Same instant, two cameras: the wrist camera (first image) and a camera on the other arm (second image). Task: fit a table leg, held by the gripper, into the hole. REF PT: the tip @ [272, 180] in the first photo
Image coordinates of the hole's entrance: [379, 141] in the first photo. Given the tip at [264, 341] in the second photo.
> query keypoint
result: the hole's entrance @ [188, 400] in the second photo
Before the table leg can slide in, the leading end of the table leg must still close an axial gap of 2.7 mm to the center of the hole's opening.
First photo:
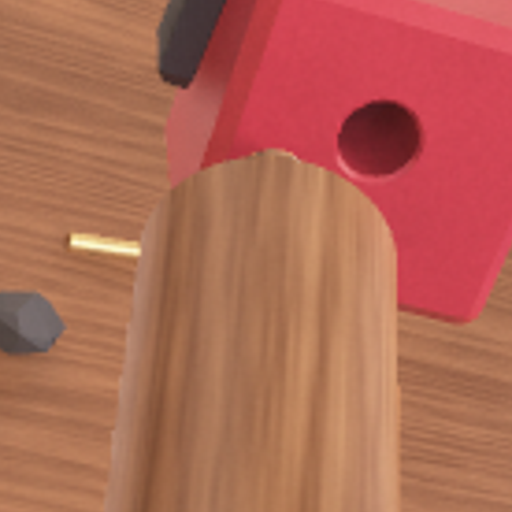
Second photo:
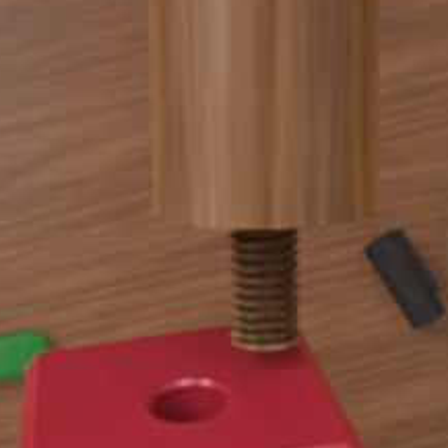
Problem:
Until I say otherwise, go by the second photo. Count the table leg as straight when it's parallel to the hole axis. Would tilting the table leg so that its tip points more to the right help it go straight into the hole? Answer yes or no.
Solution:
yes
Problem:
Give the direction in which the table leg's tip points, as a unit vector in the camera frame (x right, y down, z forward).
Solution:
[0.03, 0.95, 0.33]
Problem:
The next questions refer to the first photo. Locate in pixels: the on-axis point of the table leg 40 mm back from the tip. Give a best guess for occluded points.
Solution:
[255, 442]
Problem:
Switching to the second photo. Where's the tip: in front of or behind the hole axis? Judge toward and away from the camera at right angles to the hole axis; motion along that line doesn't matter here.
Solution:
behind
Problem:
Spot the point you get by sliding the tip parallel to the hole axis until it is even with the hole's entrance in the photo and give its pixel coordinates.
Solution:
[265, 362]
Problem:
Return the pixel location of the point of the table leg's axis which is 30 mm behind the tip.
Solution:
[263, 67]
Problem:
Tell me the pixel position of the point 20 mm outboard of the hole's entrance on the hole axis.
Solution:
[168, 227]
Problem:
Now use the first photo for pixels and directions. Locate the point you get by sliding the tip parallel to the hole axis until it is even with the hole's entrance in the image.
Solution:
[270, 168]
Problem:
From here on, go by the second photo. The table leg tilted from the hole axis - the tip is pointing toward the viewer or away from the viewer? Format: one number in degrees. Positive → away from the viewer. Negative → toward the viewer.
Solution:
-9.6
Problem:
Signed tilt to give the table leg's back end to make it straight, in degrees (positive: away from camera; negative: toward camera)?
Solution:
-9.6°
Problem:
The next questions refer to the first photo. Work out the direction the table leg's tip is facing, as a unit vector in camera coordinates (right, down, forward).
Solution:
[0.06, -0.60, 0.80]
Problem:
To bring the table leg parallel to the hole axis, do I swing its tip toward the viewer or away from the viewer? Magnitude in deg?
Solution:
away, 4.5°
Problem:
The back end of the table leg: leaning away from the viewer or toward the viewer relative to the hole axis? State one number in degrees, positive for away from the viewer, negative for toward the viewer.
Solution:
4.5
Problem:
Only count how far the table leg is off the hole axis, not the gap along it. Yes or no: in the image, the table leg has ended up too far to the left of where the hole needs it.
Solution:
Yes
